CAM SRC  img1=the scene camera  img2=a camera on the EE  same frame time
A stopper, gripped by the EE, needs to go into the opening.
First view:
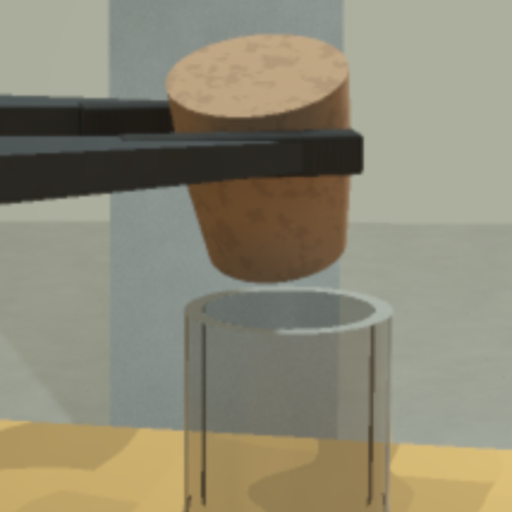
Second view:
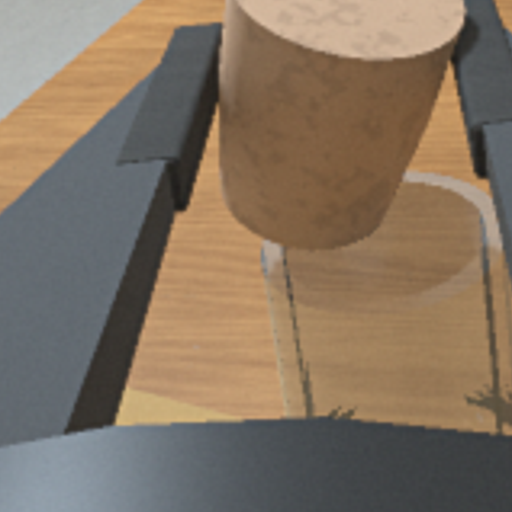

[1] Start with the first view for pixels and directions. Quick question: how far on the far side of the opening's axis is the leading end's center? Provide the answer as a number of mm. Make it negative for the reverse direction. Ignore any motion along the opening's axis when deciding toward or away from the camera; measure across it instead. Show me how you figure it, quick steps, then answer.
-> The first view: leading end at (277, 246), opening at (288, 309)
The second view: leading end at (305, 187), opening at (384, 235)
Let g be the gap along the axis, d the offset away from the first view's camera, and s the offset to the right in the first view
s ≈ -2.1 mm
In the first view it looks 11.2 mm out along the axis: 0.97 g + 0.23 d = 11.2
In the second view it looks -10.5 mm across the axis (right is positive): -0.95 d + 0.3 s = -10.5
Solving: g = 9.1 mm, d = 10.4 mm
=> 10.4

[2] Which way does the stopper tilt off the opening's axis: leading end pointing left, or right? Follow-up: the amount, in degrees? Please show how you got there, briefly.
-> Leading end at (277, 246)
30 mm back along its center line: (260, 98)
If it were straight, that would be at (279, 80)
The difference has a component of 18.8 px left
At about 5.74 px/mm, that's 18.8 / 5.74 = 3.3 mm
Its rear end leans asin(3.3 / 30) = 6° that way, so its leading end points right
=> right, 6°

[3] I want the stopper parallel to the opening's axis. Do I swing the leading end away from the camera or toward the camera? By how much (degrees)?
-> toward, 19°
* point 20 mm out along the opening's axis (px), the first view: (290, 197)
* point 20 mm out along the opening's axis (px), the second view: (369, 114)
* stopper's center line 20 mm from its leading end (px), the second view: (329, 77)
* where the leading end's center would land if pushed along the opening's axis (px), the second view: (313, 240)
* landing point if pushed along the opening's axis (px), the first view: (277, 295)

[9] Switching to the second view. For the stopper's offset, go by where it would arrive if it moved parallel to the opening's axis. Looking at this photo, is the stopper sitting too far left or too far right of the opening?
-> It's sitting too far left.

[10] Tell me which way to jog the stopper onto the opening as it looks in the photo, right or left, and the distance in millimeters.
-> Right, 10.5 millimeters
